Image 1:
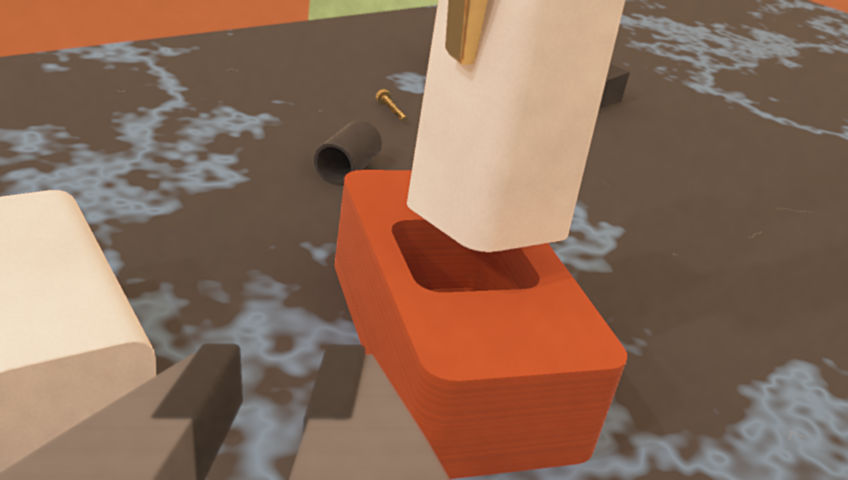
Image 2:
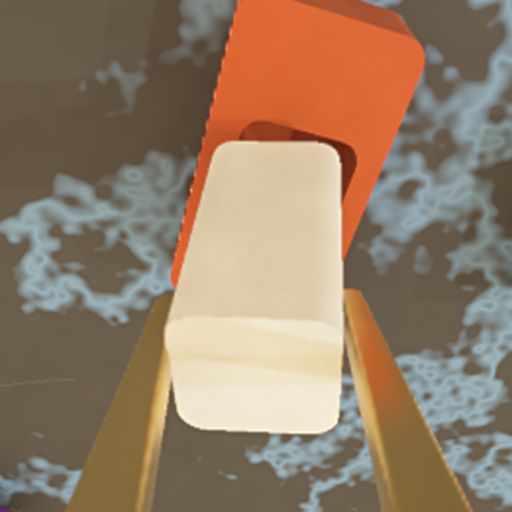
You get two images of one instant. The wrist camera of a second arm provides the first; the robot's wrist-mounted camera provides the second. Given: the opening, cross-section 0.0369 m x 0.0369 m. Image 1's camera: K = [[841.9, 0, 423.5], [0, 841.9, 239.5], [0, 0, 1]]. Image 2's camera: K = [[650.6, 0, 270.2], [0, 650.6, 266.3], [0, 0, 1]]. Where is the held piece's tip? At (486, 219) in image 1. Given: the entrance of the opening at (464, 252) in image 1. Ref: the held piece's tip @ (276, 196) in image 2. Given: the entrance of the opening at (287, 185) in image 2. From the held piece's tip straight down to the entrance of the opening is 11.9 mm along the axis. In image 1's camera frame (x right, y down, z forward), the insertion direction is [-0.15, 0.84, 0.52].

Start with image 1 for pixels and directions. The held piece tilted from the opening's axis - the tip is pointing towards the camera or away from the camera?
Towards
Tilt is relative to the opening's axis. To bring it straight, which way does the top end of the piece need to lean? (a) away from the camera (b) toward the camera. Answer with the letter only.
b
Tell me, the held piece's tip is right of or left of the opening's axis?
Right
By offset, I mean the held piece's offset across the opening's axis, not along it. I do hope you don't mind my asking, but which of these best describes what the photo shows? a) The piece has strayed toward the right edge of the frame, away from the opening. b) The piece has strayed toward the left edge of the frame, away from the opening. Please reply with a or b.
a
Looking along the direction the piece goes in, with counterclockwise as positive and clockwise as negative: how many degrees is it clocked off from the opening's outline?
17.3°
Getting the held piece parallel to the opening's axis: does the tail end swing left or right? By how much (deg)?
1.2° right
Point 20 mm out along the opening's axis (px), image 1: (476, 191)
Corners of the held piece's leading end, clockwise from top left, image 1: (398, 201), (495, 190), (577, 238), (475, 255)
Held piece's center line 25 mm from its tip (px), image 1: (503, 133)
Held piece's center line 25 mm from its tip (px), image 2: (270, 248)
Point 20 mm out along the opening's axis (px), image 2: (288, 217)
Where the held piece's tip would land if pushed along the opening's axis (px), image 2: (276, 178)
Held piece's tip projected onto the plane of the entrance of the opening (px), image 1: (478, 255)
